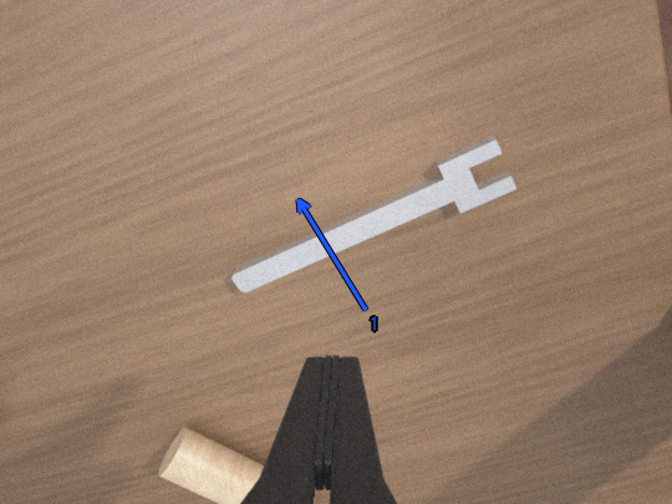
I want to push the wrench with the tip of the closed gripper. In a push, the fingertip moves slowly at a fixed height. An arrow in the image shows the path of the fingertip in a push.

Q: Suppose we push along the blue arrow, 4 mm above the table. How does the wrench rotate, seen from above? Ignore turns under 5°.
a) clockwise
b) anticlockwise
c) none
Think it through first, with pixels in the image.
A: The push goes from [365, 308] to [298, 200].
In the image, it goes mostly up.
The center of mass is at [375, 219].
The push's line passes left of the center of mass.
Pushing up, left of the center of mass, turns it clockwise.
Answer: a
